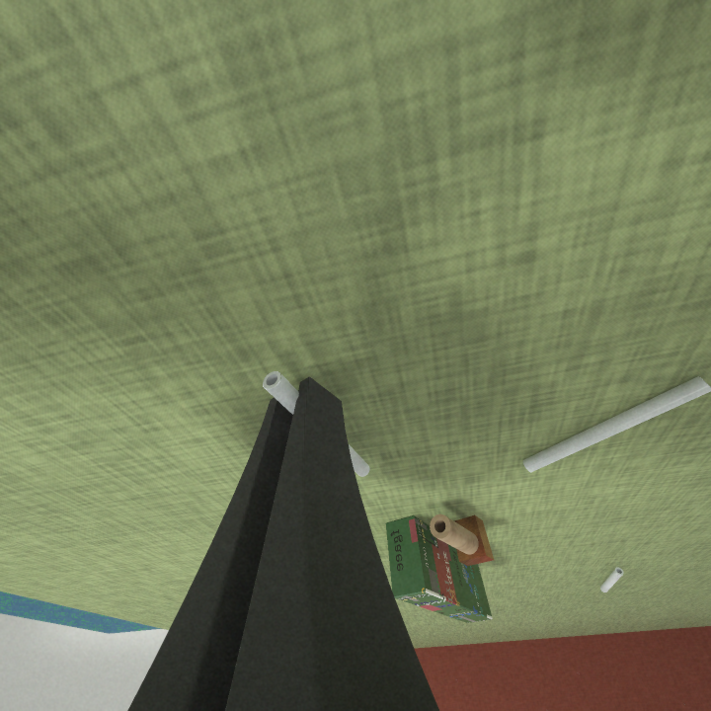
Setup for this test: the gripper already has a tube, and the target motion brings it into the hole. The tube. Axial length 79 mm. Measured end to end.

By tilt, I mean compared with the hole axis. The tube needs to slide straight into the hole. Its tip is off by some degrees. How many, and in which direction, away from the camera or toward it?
16 degrees, away from the camera.
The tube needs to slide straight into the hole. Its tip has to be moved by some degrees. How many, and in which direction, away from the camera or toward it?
16 degrees, toward the camera.
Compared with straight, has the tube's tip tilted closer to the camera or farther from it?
Farther from the camera.
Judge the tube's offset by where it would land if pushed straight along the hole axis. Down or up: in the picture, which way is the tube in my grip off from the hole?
up
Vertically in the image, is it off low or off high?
High
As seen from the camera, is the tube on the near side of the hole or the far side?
far
